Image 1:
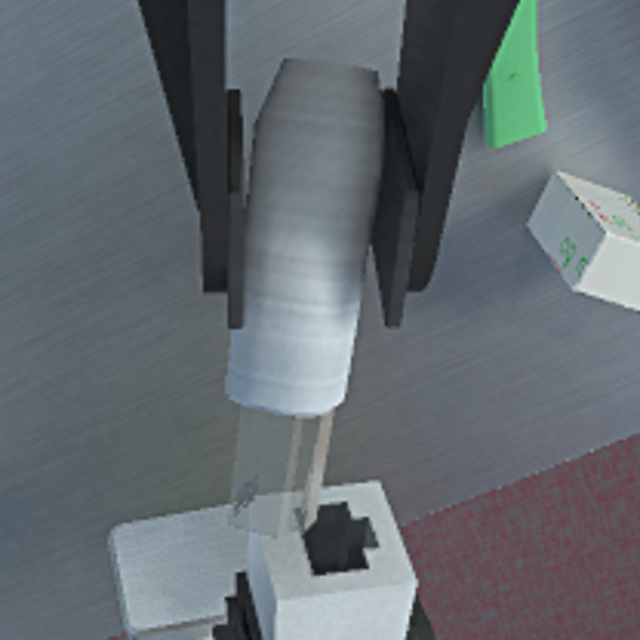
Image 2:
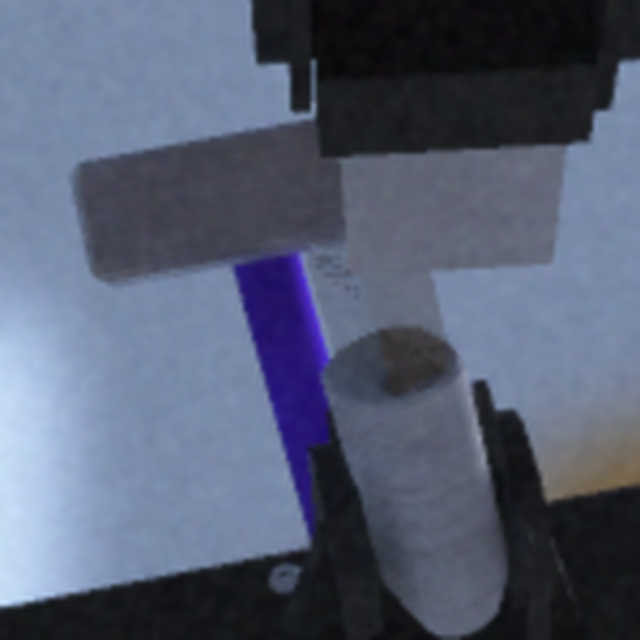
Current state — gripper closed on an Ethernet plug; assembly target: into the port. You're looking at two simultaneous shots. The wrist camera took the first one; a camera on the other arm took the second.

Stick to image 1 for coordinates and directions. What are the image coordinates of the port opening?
[330, 538]
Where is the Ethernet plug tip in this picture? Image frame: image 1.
[268, 518]
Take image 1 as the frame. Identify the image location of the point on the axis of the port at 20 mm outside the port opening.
[344, 414]
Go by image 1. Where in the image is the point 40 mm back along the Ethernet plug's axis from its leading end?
[317, 163]
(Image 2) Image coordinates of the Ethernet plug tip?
[356, 232]
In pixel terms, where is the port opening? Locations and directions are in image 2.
[444, 189]
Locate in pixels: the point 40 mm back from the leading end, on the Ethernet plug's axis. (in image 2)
[439, 548]
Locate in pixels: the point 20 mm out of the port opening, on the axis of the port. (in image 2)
[442, 323]
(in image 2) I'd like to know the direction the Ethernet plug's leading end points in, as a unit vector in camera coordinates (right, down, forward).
[-0.24, -0.75, -0.62]
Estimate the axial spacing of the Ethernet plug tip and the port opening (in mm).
4.7 mm
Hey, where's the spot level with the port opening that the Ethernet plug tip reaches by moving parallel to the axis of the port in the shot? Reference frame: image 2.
[353, 198]
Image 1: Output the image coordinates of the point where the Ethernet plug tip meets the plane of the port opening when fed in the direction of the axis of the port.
[267, 544]
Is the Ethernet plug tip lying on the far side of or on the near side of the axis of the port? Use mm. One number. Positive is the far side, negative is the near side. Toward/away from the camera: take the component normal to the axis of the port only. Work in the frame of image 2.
-0.6
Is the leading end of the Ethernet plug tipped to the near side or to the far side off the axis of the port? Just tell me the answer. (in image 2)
Far side
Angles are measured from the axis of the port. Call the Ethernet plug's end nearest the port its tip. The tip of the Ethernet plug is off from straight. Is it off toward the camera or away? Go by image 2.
away
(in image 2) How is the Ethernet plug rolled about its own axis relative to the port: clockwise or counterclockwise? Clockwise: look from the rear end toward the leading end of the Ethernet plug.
Clockwise
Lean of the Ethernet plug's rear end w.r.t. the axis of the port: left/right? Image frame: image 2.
Right
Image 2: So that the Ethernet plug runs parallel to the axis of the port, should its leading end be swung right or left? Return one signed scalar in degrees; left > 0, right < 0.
-11
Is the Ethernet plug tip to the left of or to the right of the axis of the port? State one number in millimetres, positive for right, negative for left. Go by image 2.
-8.3
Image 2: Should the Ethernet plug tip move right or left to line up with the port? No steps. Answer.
Right
